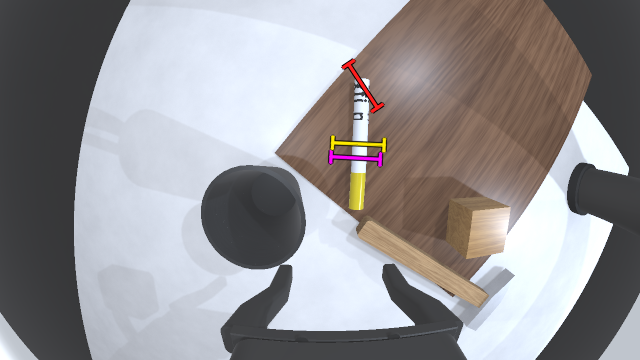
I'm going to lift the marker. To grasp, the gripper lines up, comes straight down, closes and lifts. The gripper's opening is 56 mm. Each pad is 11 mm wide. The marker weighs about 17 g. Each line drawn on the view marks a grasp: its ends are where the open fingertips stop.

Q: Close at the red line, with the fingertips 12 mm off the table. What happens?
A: It slips out as the fingers close.
